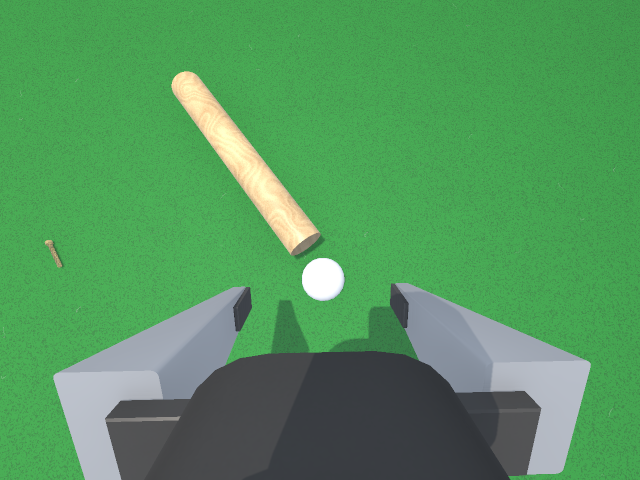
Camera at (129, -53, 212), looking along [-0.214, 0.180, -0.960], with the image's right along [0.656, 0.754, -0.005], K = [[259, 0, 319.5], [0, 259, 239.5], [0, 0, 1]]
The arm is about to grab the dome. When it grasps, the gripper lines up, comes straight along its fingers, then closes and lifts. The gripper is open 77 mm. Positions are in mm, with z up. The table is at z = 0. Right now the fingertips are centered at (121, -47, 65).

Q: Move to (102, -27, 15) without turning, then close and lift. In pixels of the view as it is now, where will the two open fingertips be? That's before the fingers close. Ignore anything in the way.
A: (273, 265) and (373, 263)

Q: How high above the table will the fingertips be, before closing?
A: 15 mm

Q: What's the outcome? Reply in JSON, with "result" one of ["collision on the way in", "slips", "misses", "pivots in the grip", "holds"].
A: {"result": "slips"}

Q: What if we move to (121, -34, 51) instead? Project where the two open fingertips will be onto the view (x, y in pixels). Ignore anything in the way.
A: (274, 284) and (399, 281)

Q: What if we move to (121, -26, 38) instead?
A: (286, 279) and (401, 277)
